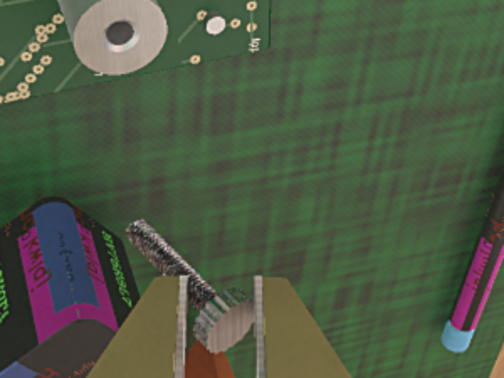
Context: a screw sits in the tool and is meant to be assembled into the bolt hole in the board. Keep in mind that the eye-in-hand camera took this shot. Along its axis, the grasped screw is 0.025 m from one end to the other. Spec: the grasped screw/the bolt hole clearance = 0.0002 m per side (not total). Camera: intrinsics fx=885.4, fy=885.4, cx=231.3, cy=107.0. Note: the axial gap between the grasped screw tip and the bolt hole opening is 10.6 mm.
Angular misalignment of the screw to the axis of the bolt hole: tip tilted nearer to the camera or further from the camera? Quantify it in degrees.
5° nearer

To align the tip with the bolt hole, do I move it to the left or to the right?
right

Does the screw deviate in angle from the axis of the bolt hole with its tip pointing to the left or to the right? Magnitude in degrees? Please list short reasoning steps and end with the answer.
Tip at (135, 228)
20 mm back along its center line: (212, 307)
If it were straight, that would be at (168, 325)
The difference has a component of 47.2 px to the right
At about 6.9 px/mm, that's 47.2 / 6.9 = 6.8 mm
Its tail end leans asin(6.8 / 20) = 20° that way, so its tip points to the left
=> 20° left

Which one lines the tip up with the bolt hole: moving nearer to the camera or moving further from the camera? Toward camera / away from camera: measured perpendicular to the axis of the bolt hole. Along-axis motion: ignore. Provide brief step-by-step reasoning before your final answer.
Tip at (135, 228), bolt hole at (121, 35)
Gap along the axis ≈ 10.6 mm
Pushed straight in, it lands at (120, 184)
Its miss has a component of 139.0 px further from the camera
Scale that way ≈ 4.78 px/mm
Offset = 139.0 / 4.78 = 29.1 mm
=> nearer

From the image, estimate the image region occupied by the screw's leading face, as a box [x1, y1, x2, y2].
[125, 218, 145, 238]

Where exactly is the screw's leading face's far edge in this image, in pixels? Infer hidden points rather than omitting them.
(138, 235)

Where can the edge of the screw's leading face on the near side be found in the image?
(133, 221)

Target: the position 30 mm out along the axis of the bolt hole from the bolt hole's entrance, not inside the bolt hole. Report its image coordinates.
(176, 166)

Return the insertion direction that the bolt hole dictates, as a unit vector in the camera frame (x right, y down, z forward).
[-0.32, -0.60, 0.73]

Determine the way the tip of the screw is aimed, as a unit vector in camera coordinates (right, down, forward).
[-0.63, -0.50, 0.59]

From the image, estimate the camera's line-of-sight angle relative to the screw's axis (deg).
54

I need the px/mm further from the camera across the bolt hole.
5.5
